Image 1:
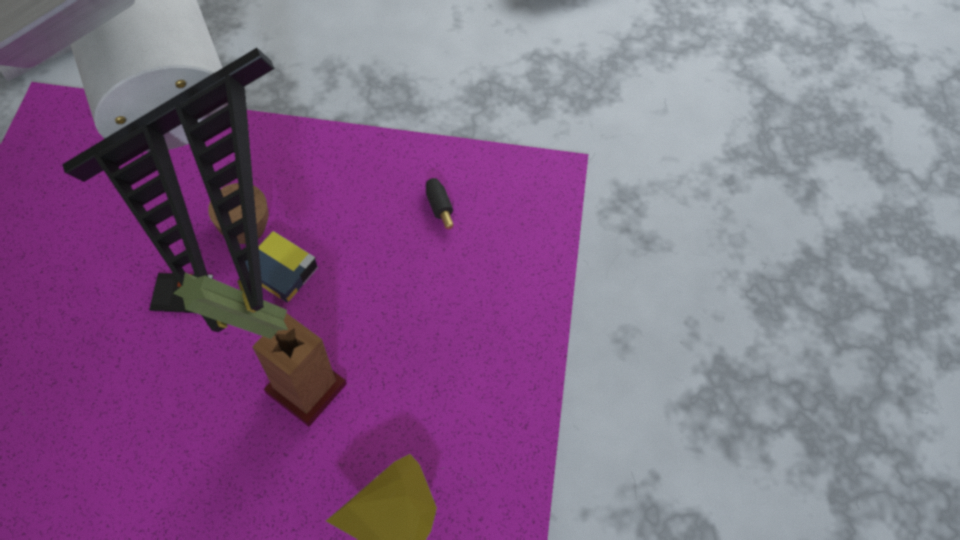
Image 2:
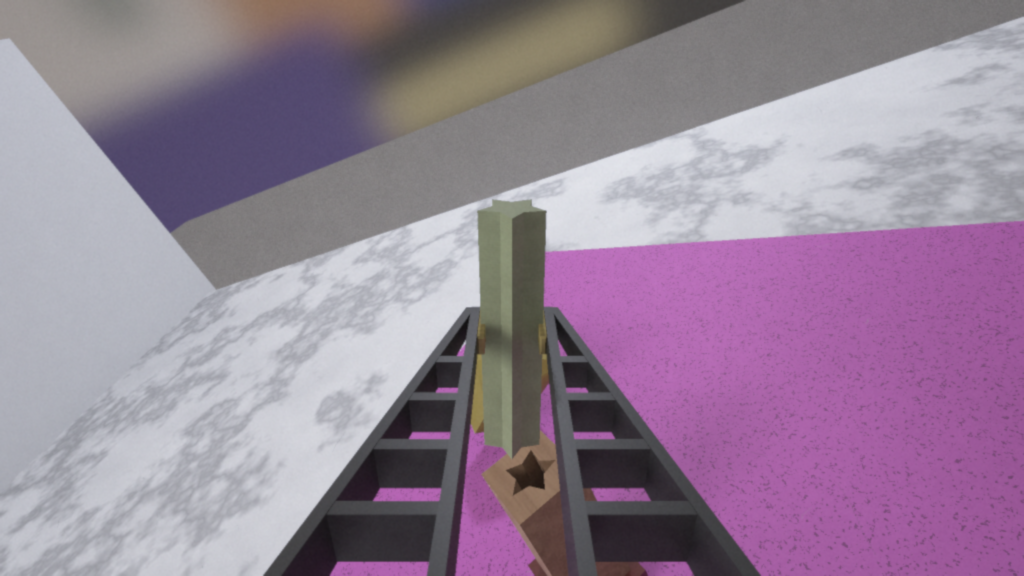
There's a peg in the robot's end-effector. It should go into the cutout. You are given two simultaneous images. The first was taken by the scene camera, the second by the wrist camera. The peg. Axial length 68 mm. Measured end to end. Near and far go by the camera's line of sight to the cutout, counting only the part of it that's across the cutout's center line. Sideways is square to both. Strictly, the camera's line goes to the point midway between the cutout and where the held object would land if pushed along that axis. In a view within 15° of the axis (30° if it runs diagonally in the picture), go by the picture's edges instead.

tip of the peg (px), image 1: [275, 322]
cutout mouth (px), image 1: [287, 342]
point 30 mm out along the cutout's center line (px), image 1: [276, 316]
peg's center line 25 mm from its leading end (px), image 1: [247, 311]
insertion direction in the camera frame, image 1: [-0.02, 0.48, 0.88]
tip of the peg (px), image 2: [512, 438]
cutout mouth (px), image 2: [529, 472]
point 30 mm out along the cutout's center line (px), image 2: [492, 406]
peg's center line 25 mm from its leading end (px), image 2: [512, 365]
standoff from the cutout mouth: 19.1 mm
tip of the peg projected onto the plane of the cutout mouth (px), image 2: [535, 479]
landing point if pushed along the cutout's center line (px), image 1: [282, 338]
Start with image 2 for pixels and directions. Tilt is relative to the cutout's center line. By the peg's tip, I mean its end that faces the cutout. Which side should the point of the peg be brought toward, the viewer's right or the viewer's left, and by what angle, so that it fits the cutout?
The viewer's right, 22°
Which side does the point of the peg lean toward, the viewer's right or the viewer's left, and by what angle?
The viewer's left, 22°
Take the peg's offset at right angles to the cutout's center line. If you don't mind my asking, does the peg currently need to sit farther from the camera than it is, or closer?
farther
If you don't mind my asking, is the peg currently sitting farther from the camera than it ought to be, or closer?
closer
